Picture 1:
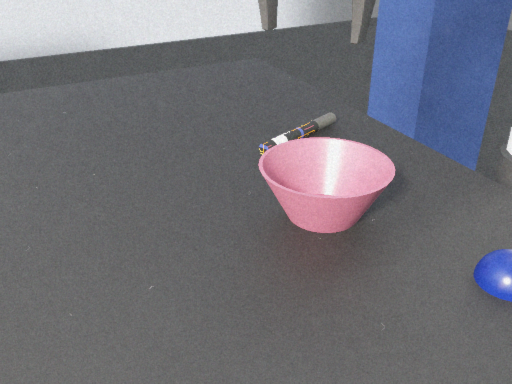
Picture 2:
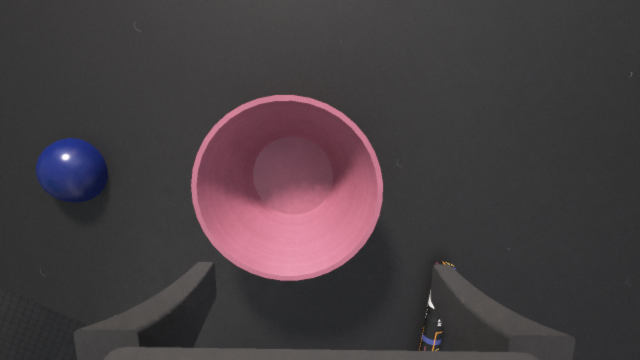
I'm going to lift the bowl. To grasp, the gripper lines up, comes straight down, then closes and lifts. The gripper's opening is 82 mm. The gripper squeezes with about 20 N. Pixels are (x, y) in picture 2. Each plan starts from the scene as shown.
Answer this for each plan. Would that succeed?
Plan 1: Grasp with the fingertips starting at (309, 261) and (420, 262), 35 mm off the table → No
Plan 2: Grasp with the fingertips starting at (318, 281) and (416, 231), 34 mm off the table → No
